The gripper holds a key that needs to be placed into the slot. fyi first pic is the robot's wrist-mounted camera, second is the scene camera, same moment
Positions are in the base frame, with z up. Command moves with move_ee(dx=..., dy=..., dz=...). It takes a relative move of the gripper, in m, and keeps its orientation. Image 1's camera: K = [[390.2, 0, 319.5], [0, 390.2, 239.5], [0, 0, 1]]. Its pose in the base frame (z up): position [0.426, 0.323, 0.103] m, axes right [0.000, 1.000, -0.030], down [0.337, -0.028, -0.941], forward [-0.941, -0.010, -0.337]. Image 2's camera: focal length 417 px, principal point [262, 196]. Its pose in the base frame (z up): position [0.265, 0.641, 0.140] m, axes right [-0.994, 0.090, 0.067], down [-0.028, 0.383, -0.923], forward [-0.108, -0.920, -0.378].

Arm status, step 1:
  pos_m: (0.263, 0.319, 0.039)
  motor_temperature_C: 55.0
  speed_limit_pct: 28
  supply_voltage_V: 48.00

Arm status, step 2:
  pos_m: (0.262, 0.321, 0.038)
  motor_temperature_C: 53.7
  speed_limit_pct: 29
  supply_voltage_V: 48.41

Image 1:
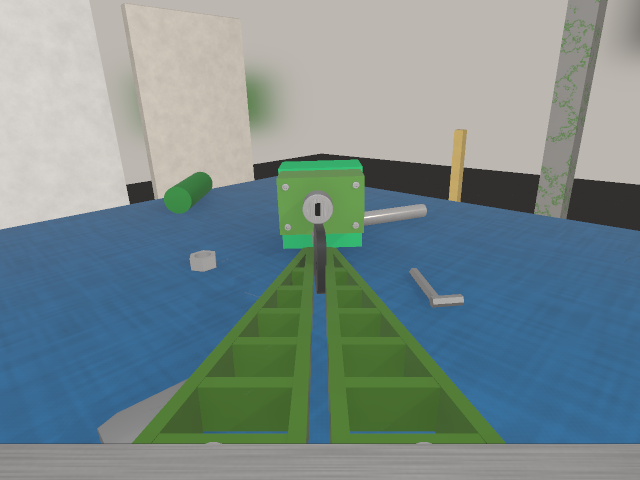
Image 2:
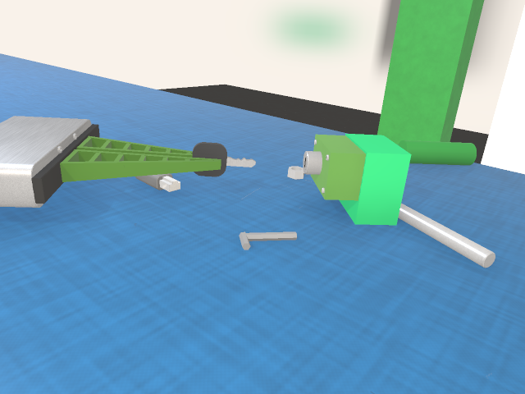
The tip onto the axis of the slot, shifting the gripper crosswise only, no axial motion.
move_ee(dx=0.000, dy=0.001, dz=0.002)

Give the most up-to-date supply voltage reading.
48.41 V

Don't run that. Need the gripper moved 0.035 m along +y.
move_ee(dx=0.000, dy=0.035, dz=0.000)

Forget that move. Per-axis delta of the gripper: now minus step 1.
(-0.001, 0.002, -0.001)
